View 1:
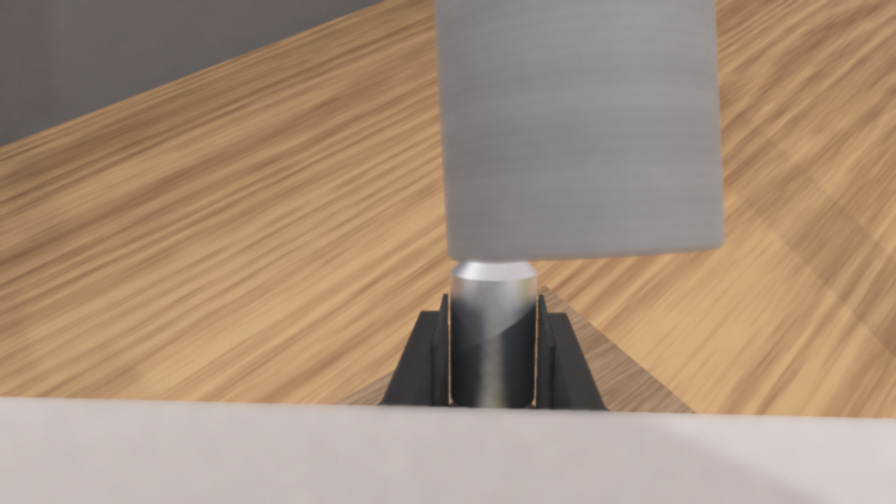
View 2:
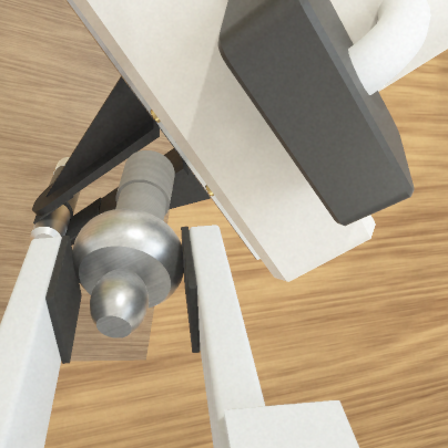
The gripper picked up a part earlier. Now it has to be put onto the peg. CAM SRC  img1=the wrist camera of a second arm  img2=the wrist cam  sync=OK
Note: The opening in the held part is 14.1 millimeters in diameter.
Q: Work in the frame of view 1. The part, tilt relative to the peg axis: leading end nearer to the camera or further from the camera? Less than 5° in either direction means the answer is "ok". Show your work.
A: If it were straight, the part would be seen about 80° from end-on
It's seen about 88° from end-on
Its back end leans 88 - 80 = 8° further from the camera, so its leading end points nearer to the camera
Answer: nearer

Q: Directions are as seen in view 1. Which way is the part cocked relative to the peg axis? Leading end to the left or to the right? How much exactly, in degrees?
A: right, 4°

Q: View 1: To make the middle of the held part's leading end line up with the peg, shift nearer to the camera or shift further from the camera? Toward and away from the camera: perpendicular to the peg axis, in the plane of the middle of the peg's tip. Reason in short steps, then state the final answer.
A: View 1: leading end at [581, 252], peg at [493, 258]
View 2: leading end at [149, 171], peg at [45, 242]
Let g be the gap along the axis, d the offset away from view 1's camera, and s the offset to the right in view 1
s ≈ 7.9 mm
In view 1 it looks 0.4 mm out along the axis: 0.98 g + 0.19 d - 0.01 s = 0.4
In view 2 it looks -34.8 mm out along the axis: 0.61 g + 0.67 d - 0.43 s = -34.8
Solving: g = 11.6 mm, d = -57.5 mm
Answer: further
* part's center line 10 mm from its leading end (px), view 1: [573, 97]
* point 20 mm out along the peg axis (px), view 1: [495, 121]
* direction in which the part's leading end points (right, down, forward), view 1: [0.05, 1.00, 0.03]
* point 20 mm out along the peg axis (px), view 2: [34, 273]
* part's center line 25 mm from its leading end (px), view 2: [138, 219]
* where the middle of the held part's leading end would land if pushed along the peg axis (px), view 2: [151, 156]
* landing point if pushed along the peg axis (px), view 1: [576, 420]
